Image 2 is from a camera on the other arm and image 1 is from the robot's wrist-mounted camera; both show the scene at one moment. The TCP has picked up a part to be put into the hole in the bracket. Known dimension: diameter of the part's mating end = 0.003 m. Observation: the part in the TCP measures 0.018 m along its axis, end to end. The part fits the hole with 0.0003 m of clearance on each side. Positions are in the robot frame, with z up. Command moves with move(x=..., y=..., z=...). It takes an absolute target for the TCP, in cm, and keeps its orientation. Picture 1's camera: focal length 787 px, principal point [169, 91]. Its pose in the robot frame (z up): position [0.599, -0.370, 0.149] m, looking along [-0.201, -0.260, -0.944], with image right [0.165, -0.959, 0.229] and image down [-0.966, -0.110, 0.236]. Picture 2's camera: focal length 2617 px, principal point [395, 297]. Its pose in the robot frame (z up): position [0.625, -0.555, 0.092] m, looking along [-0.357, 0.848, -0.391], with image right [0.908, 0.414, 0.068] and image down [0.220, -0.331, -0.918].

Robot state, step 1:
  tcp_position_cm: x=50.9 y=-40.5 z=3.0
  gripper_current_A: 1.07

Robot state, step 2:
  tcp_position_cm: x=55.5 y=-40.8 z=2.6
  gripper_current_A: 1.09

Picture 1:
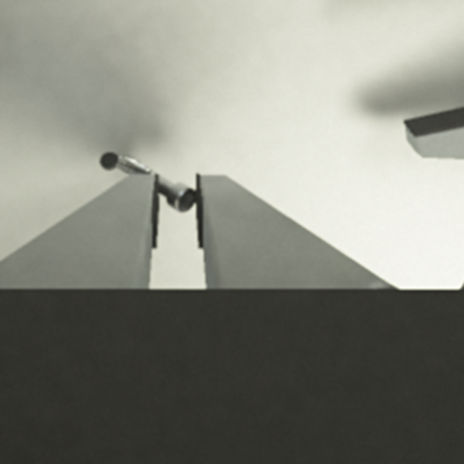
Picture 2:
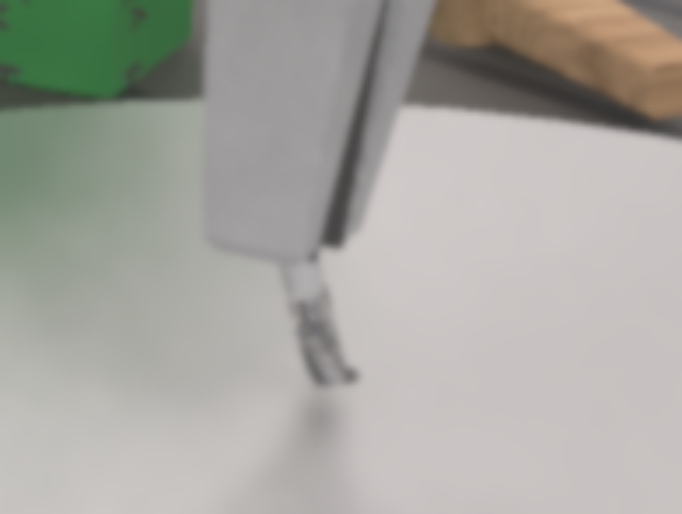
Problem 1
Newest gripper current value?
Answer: 1.09 A
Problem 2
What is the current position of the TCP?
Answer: x=55.5 y=-40.8 z=2.6
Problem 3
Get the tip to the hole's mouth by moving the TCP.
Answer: move(x=55.5, y=-40.6, z=2.5)
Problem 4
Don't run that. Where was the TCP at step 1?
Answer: x=50.9 y=-40.5 z=3.0
